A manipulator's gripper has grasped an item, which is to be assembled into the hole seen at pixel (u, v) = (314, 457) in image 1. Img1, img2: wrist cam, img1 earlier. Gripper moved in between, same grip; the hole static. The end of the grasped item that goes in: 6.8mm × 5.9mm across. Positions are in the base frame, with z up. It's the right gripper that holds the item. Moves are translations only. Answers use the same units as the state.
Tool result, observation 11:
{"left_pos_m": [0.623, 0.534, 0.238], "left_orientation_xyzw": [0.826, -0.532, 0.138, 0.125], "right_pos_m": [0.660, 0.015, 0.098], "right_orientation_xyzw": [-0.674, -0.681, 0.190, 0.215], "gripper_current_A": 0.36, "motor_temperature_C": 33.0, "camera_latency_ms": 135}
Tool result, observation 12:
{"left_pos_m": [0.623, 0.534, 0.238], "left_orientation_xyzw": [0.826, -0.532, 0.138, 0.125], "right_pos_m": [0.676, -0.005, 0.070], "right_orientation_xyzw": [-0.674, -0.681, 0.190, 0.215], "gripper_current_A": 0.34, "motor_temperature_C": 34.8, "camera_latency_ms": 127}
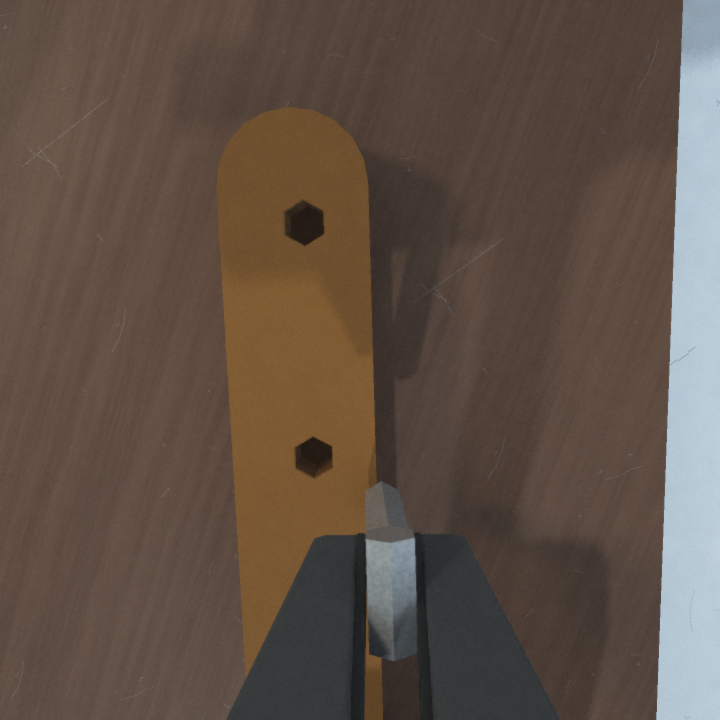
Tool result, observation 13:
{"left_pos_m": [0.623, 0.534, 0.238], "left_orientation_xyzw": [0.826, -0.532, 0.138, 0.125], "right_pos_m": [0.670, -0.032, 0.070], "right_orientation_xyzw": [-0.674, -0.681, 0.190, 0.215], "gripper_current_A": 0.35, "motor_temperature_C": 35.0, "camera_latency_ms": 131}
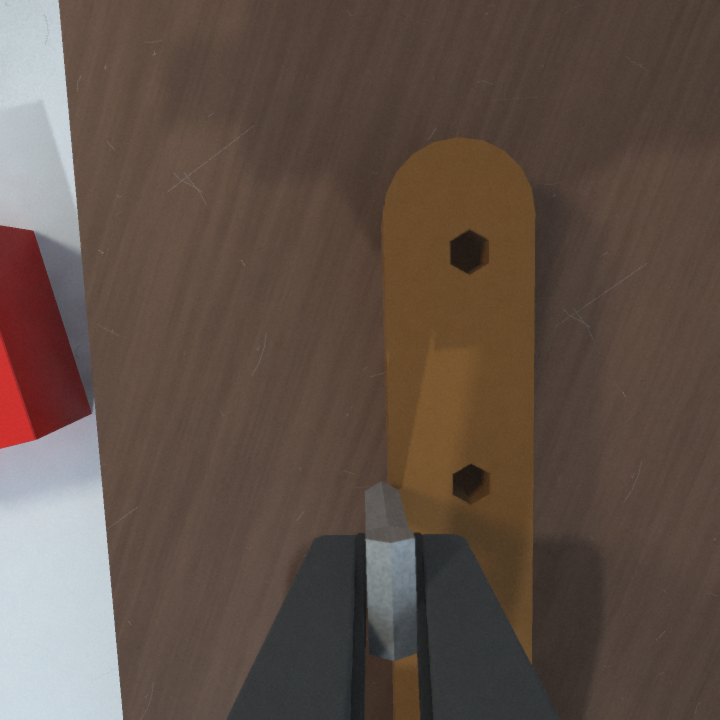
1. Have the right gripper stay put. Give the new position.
[0.670, -0.032, 0.070]

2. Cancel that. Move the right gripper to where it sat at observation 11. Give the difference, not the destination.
[-0.010, 0.047, 0.028]
